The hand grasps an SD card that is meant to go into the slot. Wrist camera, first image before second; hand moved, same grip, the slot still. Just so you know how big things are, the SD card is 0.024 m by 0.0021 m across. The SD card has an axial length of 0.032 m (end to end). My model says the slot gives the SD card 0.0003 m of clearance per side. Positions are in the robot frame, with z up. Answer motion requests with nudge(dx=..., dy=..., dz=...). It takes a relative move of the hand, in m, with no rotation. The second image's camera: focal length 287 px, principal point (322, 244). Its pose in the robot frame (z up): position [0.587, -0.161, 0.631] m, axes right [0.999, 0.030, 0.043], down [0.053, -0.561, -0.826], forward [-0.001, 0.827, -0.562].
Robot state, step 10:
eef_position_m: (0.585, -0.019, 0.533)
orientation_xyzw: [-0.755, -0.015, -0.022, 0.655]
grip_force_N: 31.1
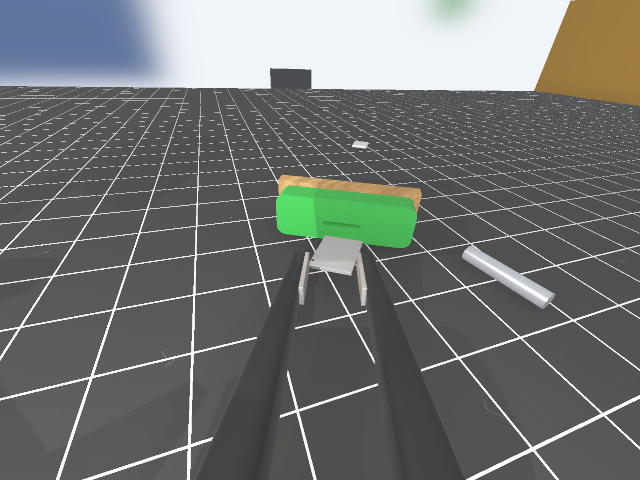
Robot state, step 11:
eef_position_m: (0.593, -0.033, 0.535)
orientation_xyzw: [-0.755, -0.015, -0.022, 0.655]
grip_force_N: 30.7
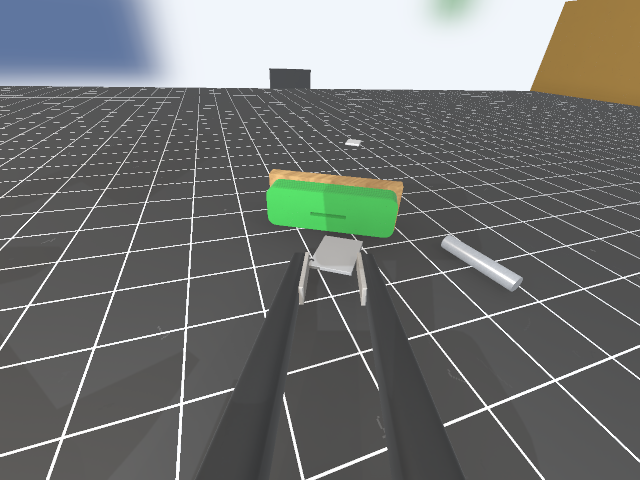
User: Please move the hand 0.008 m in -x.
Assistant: nudge(dx=-0.008, dy=0.000, dz=0.000)

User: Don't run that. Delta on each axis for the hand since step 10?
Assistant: (0.008, -0.014, 0.002)

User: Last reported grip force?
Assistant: 30.7 N
